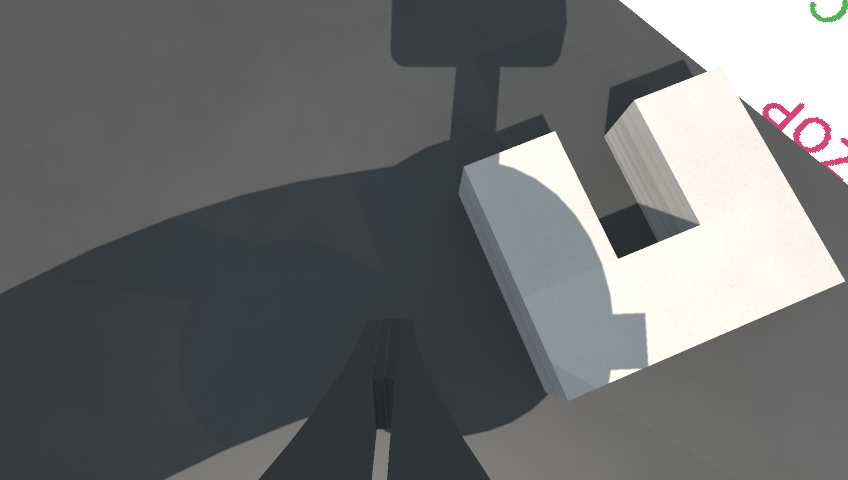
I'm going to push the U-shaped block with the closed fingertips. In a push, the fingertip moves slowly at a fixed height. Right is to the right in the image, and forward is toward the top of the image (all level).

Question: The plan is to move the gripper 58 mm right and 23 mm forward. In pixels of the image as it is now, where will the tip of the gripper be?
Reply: [595, 258]

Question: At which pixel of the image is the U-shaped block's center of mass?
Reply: [636, 242]

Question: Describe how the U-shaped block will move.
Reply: It slides along with almost no turn.
